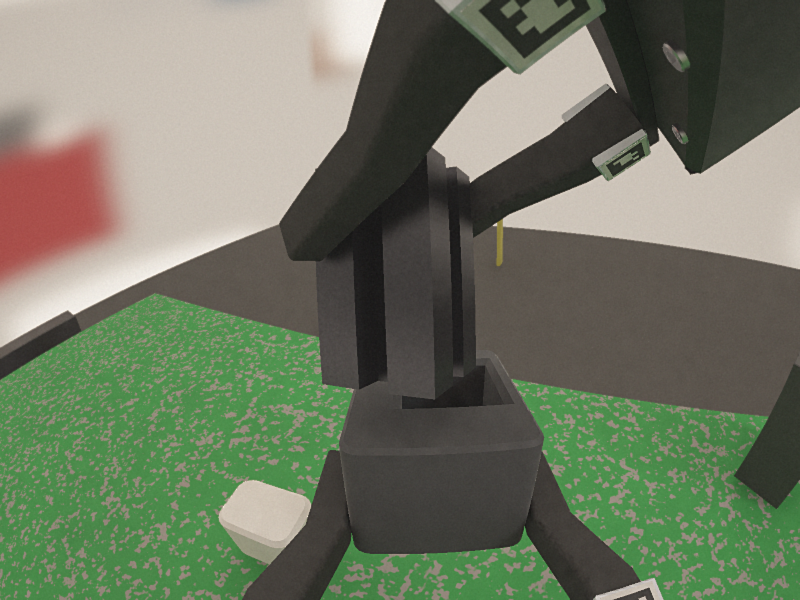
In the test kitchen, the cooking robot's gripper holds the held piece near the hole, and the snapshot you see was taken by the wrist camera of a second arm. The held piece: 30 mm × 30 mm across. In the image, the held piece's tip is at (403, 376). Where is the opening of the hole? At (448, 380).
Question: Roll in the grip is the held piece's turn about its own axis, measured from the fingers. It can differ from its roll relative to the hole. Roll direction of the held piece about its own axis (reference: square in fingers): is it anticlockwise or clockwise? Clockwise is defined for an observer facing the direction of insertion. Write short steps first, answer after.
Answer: Across its tip, its midline runs from (356, 371) to (458, 381)
Square in the fingers, that would run from (364, 368) to (452, 384)
So it's rolled about 14° anticlockwise
Final answer: anticlockwise

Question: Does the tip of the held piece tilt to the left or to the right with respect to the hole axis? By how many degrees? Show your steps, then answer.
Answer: Tip at (403, 376)
30 mm back along its center line: (399, 260)
If it were straight, that would be at (400, 260)
The difference has a component of 2.5 px to the left
At about 4.05 px/mm, that's 2.5 / 4.05 = 0.6 mm
Its rear end leans asin(0.6 / 30) = 1° that way, so its tip points to the right
Final answer: right, 1 degree

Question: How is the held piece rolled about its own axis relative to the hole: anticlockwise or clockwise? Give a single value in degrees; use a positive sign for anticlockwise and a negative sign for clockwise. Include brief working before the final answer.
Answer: Across its tip, its midline runs from (356, 371) to (458, 381)
Matched to the hole, that would run from (346, 377) to (461, 373)
So it's rolled about 27° clockwise
Final answer: -27

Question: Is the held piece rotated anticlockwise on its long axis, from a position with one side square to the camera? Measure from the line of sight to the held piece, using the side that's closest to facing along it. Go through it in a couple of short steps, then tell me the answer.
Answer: Across its tip, its midline runs from (356, 371) to (458, 381)
Square to the camera, that would run from (346, 377) to (461, 373)
So it's rolled about 28° clockwise
Final answer: no

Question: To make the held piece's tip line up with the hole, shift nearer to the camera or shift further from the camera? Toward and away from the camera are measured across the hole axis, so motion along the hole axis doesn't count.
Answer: further

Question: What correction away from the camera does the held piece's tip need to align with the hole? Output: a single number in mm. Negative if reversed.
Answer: 19.5

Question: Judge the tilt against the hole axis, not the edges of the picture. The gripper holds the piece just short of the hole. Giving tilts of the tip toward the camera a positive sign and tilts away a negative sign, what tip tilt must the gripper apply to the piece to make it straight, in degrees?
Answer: -11°

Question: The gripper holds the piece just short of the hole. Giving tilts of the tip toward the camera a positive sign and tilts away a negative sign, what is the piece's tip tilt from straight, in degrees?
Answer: +11°
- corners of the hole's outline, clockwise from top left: (400, 362), (485, 360), (506, 400), (399, 405)
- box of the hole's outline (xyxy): [399, 360, 506, 405]
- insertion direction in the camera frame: [0.03, 0.97, 0.23]
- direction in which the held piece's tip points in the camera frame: [0.03, 1.00, 0.05]
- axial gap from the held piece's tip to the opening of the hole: 10.8 mm
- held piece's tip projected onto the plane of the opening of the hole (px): (404, 411)
